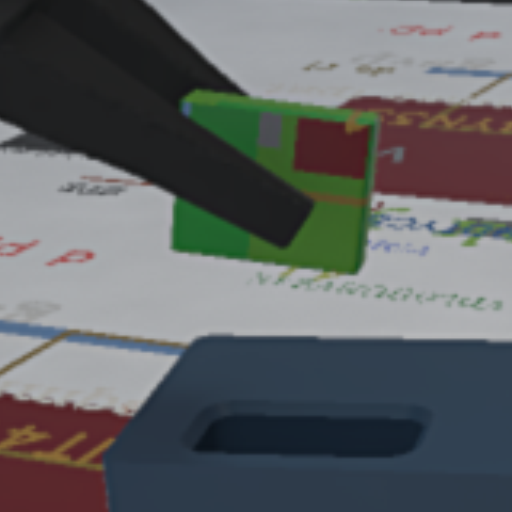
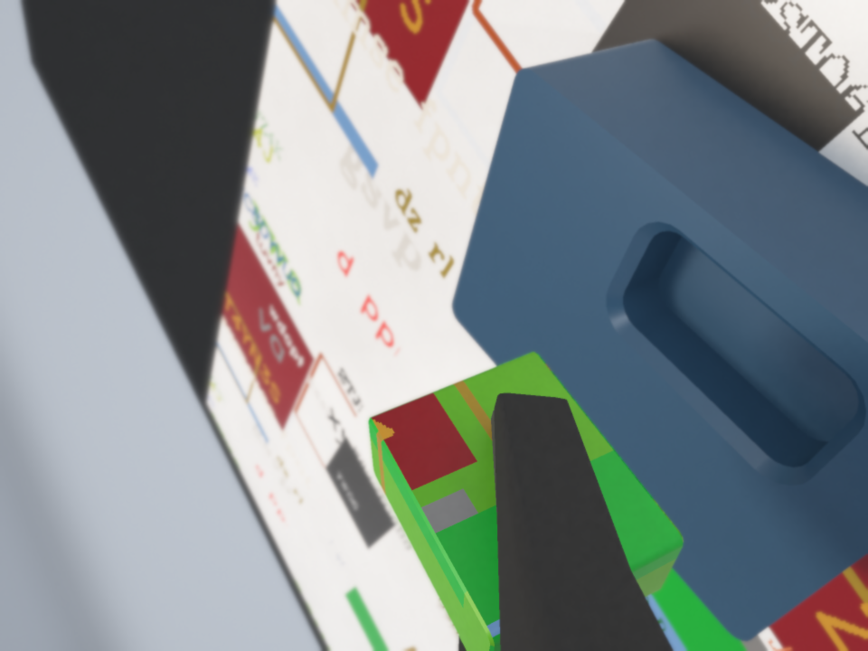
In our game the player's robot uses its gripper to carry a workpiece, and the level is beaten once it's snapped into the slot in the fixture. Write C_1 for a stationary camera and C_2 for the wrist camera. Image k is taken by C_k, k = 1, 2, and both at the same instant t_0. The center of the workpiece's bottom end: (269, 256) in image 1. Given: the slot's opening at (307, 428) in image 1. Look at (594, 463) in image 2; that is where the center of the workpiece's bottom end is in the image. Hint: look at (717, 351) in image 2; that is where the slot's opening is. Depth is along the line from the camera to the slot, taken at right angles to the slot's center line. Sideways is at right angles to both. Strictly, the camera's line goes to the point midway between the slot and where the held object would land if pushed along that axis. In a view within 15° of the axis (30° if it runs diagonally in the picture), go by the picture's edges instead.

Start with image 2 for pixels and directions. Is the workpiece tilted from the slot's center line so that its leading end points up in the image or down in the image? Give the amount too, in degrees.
5 deg down
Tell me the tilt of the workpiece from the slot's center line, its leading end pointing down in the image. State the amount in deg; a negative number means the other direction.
5
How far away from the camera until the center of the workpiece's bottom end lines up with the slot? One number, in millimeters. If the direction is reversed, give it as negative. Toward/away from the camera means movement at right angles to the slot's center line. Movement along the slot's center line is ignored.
1
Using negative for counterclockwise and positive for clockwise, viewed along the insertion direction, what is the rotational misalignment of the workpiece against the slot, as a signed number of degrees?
-6°
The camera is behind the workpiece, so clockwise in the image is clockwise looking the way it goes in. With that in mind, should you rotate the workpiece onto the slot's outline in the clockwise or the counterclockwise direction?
Rotate it in the clockwise direction.
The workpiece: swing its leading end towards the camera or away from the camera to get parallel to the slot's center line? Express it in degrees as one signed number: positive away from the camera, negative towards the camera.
10
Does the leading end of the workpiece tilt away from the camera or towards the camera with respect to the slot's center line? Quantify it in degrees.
10 deg towards
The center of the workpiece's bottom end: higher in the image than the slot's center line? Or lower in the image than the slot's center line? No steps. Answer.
lower
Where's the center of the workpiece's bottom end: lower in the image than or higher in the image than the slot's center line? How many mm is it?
5 mm lower
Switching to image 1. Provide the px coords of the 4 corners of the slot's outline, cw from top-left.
(216, 403), (427, 408), (405, 454), (184, 447)
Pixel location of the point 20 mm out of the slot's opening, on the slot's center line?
(299, 319)
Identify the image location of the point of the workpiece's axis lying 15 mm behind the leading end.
(277, 166)
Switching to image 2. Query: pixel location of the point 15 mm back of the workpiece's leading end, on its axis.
(494, 510)
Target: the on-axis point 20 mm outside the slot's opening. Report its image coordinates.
(628, 401)
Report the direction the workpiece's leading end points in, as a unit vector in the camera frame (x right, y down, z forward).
[0.89, -0.33, 0.30]
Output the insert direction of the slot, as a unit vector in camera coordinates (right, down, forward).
[0.81, -0.33, 0.48]
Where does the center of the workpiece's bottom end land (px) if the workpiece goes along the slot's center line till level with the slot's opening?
(738, 376)
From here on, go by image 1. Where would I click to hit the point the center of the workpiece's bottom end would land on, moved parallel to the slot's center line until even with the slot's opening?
(282, 425)
